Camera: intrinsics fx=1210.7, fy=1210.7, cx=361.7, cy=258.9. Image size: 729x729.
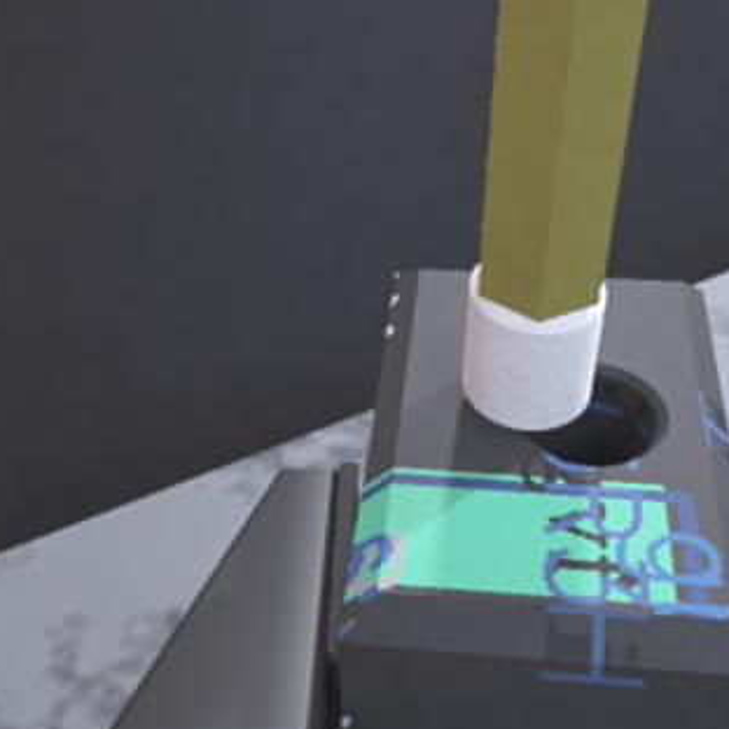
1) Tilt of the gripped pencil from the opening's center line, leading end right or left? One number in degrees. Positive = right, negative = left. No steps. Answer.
-2

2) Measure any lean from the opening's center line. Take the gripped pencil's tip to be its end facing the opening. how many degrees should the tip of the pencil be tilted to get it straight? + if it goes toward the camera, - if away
+3°

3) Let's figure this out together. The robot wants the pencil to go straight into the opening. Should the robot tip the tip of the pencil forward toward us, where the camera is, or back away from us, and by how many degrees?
Forward toward us, 3 degrees.

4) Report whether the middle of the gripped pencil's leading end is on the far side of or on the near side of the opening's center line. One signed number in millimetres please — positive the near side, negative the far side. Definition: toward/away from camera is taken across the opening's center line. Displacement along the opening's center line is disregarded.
-1

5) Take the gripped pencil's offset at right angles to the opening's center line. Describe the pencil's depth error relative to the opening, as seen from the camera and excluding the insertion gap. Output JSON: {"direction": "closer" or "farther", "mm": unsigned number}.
{"direction": "farther", "mm": 1}

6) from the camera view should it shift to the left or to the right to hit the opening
to the right

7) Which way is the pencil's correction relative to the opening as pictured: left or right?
Right
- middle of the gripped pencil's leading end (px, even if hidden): (525, 392)
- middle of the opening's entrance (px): (590, 411)
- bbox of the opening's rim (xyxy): [521, 366, 660, 461]
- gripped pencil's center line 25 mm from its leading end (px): (556, 119)
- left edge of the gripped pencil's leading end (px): (475, 385)
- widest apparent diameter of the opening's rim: 140 px
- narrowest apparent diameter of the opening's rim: 93 px
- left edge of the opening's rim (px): (520, 404)
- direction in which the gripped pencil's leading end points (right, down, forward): [0.00, 0.78, 0.63]
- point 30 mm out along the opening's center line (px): (630, 55)

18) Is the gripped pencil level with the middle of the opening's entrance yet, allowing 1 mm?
yes
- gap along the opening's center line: 0 mm
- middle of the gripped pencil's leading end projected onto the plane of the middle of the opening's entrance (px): (525, 396)
